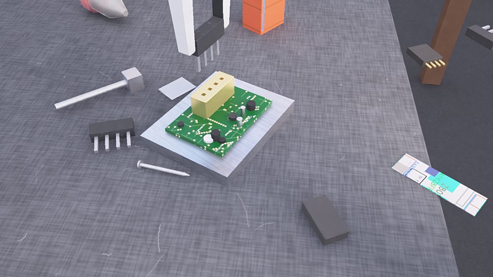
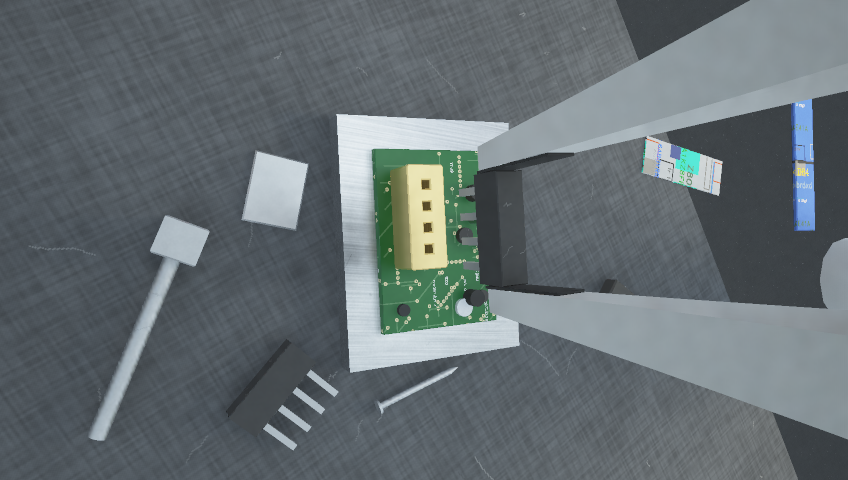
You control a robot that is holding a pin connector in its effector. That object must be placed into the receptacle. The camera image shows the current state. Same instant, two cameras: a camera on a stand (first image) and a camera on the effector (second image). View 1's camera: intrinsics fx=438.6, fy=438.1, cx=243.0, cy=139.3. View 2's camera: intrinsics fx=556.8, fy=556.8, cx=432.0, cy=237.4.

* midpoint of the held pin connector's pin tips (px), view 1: (208, 62)
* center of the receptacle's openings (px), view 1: (212, 85)
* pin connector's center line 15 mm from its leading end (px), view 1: (206, 44)
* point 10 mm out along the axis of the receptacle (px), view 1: (212, 75)
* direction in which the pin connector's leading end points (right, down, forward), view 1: [0.01, 0.71, 0.70]
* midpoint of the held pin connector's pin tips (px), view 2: (464, 229)
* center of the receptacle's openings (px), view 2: (427, 216)
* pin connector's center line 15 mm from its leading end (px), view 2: (488, 228)
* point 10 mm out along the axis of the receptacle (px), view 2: (440, 215)
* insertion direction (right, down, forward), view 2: [-0.44, 0.02, 0.90]
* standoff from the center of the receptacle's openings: 24.9 mm
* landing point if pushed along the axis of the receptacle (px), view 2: (431, 231)
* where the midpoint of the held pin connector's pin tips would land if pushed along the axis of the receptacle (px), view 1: (209, 90)
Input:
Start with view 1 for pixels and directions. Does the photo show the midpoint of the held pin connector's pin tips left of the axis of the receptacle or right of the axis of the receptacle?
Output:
left
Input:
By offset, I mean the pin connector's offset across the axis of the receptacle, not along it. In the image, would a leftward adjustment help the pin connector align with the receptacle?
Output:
No
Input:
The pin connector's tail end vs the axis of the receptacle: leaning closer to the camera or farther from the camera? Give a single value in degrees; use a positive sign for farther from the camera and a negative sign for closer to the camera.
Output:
-1
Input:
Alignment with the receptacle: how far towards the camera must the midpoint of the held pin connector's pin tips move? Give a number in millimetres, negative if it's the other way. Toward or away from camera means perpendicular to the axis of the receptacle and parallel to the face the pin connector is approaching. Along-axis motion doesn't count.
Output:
-5.1
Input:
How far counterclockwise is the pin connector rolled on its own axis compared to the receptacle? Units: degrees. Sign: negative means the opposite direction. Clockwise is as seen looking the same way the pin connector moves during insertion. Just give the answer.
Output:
1
